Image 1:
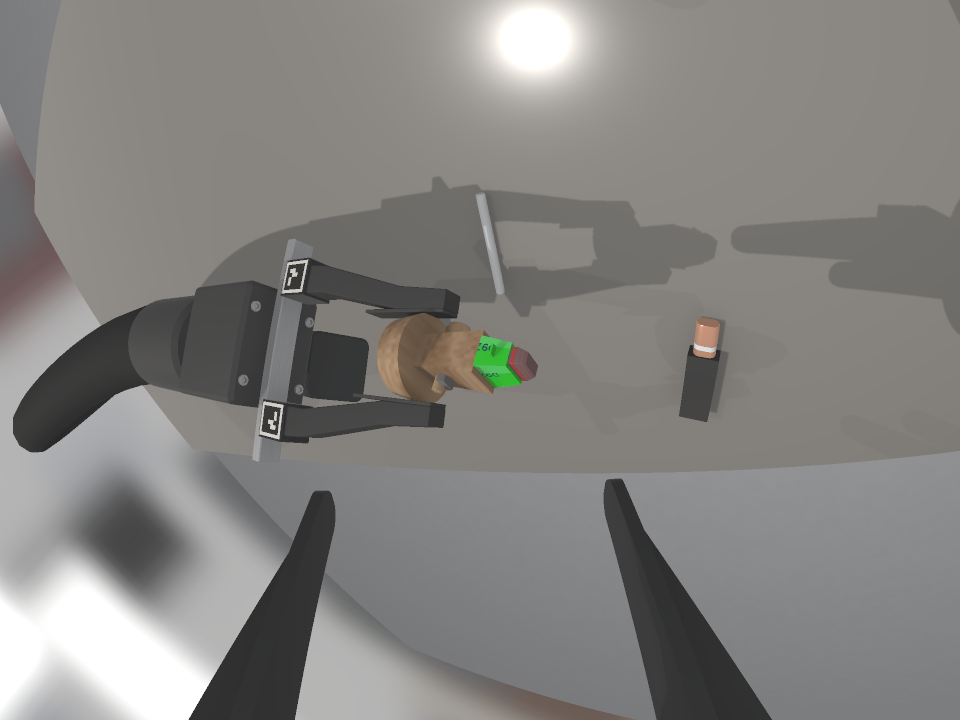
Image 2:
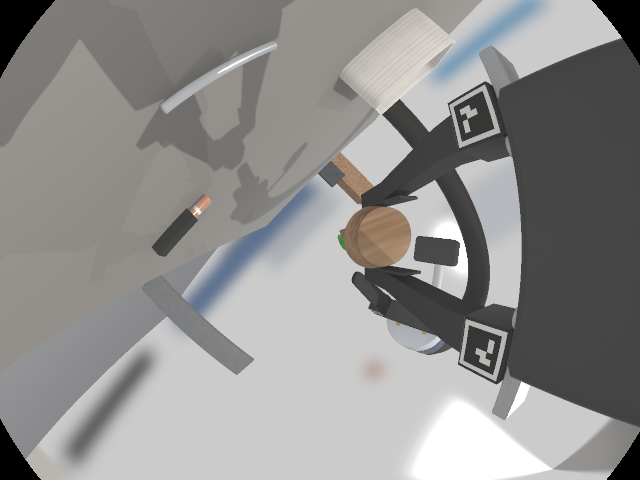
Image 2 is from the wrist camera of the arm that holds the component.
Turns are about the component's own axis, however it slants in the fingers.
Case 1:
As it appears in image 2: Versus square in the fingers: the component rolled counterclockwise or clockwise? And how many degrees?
Counterclockwise, 18°
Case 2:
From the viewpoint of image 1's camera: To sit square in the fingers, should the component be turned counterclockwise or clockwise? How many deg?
Counterclockwise, 18°
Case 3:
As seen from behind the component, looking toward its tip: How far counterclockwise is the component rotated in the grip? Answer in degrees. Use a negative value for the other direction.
18
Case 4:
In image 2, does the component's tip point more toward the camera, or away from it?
Away
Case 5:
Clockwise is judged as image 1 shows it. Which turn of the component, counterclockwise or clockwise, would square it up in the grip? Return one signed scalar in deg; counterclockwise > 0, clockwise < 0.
18
